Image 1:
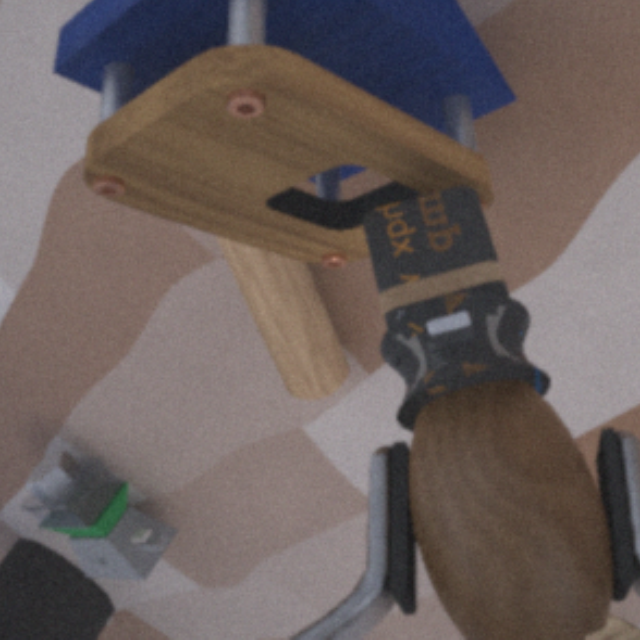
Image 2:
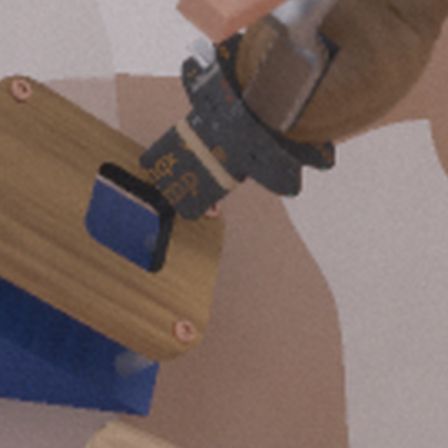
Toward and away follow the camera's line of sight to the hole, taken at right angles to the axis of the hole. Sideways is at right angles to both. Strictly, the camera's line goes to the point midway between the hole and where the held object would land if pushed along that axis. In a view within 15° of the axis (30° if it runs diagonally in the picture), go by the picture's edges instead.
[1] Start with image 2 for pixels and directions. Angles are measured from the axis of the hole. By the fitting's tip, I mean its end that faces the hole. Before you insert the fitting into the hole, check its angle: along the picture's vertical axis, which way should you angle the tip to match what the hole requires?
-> Up
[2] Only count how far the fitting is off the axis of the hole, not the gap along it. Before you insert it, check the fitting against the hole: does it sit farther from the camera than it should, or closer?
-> Farther
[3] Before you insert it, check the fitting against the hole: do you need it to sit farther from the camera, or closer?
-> Closer
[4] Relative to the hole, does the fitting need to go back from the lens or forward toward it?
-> Forward toward the lens, 12.3 mm.
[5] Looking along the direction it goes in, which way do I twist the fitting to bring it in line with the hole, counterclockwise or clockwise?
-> Twist it 31° counterclockwise.
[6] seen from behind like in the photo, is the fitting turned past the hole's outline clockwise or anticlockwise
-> clockwise
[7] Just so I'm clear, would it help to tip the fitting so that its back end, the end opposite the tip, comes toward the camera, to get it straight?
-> Yes
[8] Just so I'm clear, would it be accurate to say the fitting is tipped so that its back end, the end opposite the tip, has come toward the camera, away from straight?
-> No
